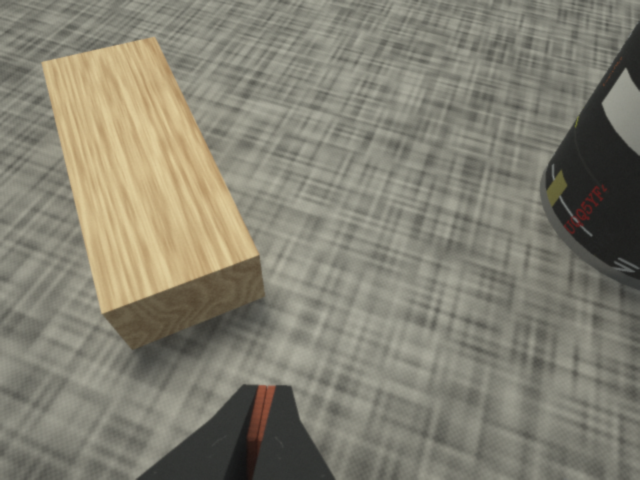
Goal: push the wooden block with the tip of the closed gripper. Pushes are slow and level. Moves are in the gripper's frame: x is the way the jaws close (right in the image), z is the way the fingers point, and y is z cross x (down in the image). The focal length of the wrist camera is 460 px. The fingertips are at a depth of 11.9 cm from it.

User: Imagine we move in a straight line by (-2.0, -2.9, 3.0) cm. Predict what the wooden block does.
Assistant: It slides along with almost no turn.

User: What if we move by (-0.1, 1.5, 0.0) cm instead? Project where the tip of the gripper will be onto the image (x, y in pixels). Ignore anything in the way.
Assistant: (261, 455)
